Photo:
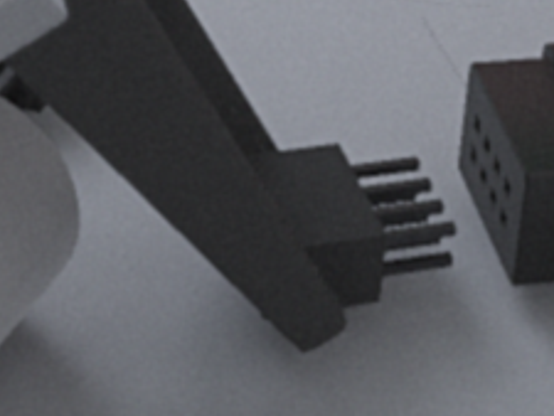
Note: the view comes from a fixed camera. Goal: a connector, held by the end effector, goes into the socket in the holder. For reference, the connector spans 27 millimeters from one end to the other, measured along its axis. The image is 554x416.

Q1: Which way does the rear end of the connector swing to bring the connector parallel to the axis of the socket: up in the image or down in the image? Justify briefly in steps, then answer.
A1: Tip at (434, 210)
10 mm back along its center line: (364, 220)
If it were straight, that would be at (363, 216)
The difference has a component of 3.5 px down in the image
At about 7.43 px/mm, that's 3.5 / 7.43 = 0.5 mm
Its rear end leans asin(0.5 / 10) = 3° that way, so its tip points up in the image
Answer: Up

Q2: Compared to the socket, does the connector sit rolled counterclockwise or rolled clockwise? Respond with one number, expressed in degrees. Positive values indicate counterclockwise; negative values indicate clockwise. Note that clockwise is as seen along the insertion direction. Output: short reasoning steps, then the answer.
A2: Across its tip, its midline runs from (432, 229) to (436, 190)
Matched to the socket, that would run from (432, 230) to (436, 190)
So it's rolled about 0°
Answer: 0

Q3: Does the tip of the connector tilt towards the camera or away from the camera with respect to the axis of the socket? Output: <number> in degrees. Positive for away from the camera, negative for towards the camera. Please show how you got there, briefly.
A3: If it were straight, the connector would be seen about 75° from end-on
It's seen about 72° from end-on
Its rear end leans 75 - 72 = 3° towards the camera, so its tip points away from the camera
Answer: 3
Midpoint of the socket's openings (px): (489, 172)
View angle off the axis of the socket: 74°
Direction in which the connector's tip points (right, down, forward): [0.92, -0.08, 0.39]
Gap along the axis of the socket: 8.4 mm
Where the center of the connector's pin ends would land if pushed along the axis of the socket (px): (493, 205)
